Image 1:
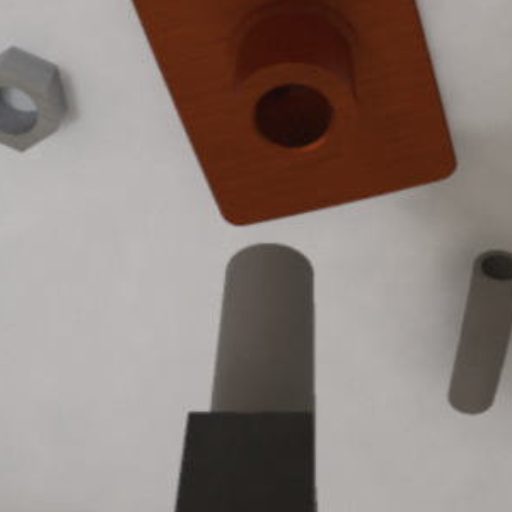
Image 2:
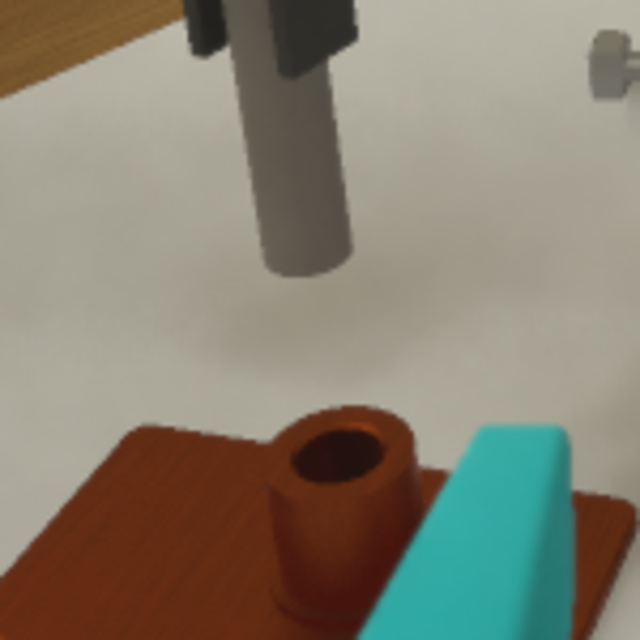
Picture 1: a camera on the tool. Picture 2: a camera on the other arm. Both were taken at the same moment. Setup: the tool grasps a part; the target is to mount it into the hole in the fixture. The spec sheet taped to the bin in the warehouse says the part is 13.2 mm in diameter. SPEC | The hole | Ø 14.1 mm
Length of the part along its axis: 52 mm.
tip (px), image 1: (269, 275)
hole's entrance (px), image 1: (293, 119)
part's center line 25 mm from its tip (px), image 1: (263, 402)
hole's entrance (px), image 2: (338, 452)
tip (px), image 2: (308, 253)
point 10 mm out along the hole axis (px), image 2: (331, 400)
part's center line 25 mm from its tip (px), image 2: (286, 102)
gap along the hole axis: 39.3 mm
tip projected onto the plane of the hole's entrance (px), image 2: (340, 469)
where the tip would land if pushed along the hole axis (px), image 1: (276, 132)

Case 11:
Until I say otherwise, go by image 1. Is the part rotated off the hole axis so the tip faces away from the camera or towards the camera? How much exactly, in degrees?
0°

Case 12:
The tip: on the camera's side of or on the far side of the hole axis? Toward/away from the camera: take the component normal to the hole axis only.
far side

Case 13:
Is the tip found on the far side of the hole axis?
yes
